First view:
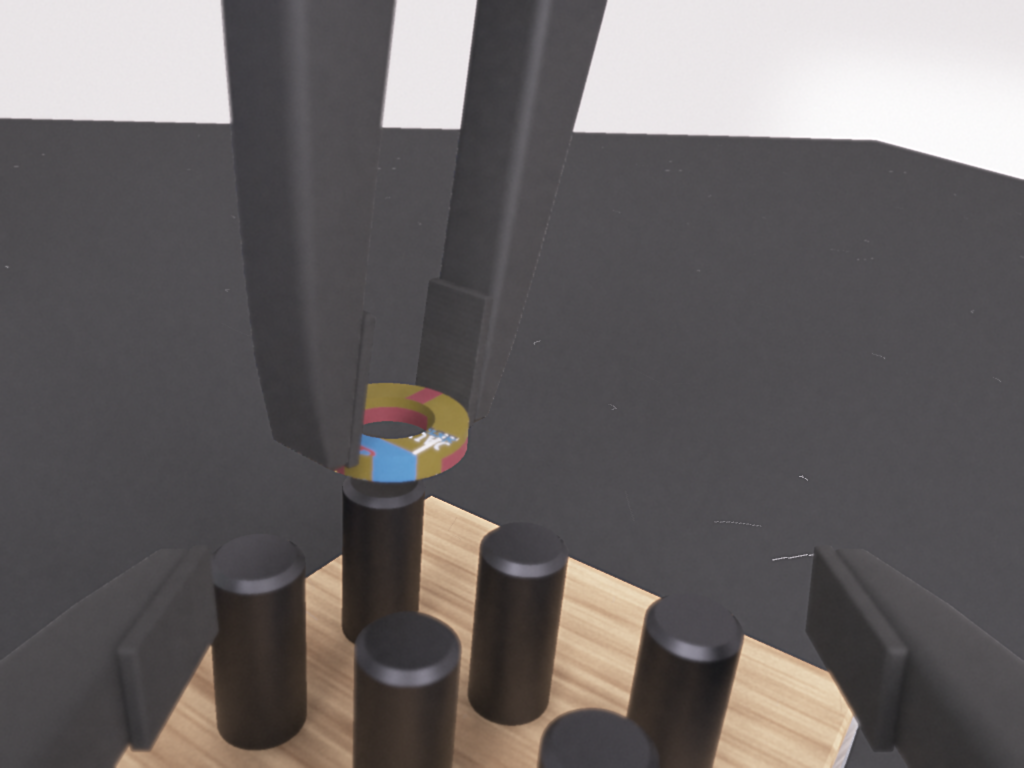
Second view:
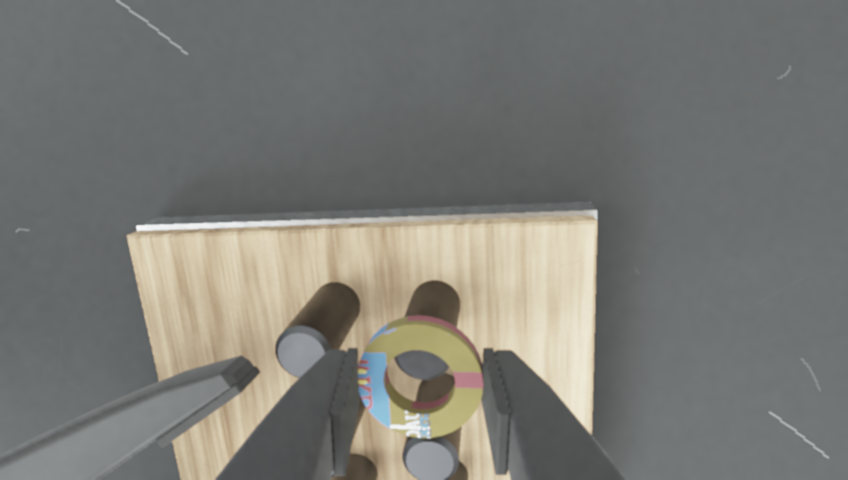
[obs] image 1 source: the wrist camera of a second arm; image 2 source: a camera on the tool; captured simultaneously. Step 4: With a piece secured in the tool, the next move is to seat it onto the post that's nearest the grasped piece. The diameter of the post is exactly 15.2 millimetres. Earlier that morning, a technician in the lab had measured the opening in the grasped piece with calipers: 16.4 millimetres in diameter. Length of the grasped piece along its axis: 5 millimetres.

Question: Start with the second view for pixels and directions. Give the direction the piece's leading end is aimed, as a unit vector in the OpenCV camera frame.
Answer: [0.13, -0.29, 0.95]

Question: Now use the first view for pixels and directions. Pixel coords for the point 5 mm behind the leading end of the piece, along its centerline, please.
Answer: (389, 417)

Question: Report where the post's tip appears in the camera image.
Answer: (384, 480)

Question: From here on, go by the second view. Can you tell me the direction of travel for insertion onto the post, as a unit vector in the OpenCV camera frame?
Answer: [0.12, -0.29, 0.95]

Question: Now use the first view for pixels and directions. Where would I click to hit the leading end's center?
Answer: (389, 441)

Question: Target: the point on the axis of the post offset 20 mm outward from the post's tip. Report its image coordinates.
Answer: (387, 382)

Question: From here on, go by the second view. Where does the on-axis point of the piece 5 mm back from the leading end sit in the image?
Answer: (419, 382)

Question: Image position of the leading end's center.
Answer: (421, 371)

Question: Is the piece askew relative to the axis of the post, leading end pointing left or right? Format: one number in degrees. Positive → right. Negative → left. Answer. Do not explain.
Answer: 0

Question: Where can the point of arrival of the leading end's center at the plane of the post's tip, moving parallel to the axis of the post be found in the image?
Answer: (425, 355)

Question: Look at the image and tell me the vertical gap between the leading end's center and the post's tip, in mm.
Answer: 8

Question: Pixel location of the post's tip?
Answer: (422, 355)

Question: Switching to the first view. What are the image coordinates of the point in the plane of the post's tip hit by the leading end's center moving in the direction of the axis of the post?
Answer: (387, 478)
